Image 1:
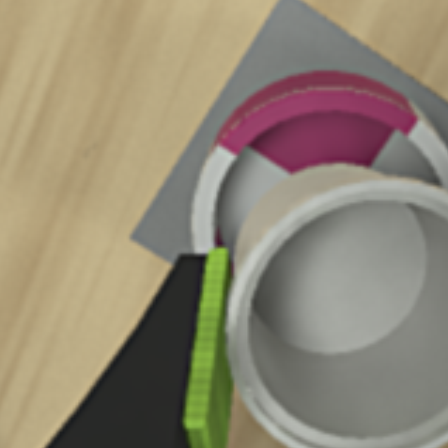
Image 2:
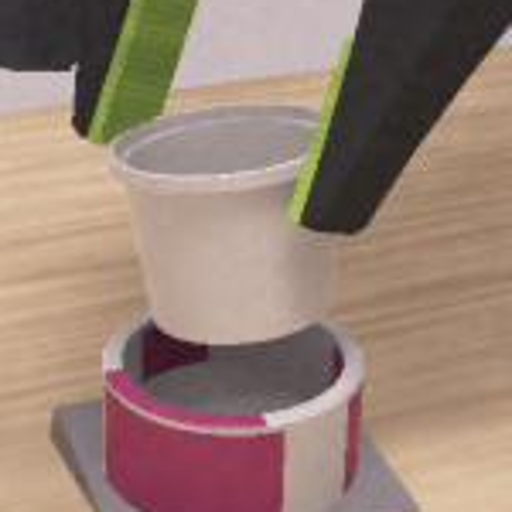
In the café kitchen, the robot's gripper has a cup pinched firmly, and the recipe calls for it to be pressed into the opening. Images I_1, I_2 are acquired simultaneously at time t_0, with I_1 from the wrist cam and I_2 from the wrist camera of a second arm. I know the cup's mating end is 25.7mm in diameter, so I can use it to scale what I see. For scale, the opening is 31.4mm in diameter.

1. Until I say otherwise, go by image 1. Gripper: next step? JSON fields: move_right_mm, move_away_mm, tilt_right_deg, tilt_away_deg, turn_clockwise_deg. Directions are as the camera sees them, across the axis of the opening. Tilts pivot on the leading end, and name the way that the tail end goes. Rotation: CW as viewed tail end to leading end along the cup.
{"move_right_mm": 0.2, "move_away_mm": -2.4, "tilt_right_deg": -9, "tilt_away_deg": -1, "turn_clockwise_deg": 0}

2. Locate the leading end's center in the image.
[334, 263]

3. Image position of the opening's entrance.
[332, 230]

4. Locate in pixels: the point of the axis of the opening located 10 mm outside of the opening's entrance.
[334, 252]

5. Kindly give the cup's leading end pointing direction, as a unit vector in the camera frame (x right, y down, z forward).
[-0.24, -0.37, 0.90]

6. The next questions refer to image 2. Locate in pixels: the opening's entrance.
[233, 355]

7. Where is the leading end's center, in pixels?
[245, 305]

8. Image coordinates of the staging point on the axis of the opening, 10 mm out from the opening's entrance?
[235, 292]

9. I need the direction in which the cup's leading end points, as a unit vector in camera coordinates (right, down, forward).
[0.08, 0.95, 0.31]

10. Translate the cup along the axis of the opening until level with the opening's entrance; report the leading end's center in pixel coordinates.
[243, 348]

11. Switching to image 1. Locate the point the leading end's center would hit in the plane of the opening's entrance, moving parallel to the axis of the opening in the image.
[333, 248]

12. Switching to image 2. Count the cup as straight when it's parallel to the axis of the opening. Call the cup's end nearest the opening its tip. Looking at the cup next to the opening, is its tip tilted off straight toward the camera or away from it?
Its tip is tilted off toward the camera.

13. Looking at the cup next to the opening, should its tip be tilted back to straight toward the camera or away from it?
Its tip should be tilted back away from the camera.
